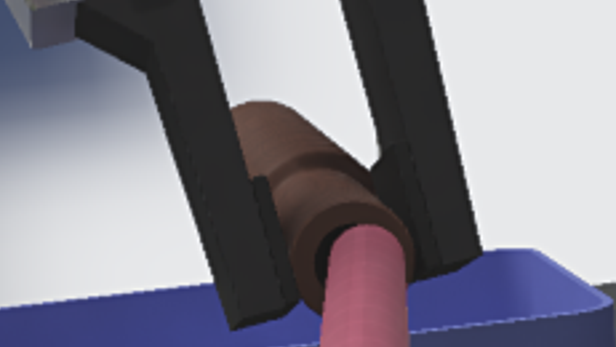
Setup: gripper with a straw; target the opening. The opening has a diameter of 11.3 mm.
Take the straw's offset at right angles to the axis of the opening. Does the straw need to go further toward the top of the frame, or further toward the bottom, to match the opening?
Further toward the bottom
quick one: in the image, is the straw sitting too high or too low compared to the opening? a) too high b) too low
a
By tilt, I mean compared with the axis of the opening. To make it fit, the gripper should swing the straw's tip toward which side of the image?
Left
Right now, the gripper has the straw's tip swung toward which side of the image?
Right
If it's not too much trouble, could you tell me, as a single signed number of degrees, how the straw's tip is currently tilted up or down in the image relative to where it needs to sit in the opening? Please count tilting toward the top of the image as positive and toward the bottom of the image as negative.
+2°
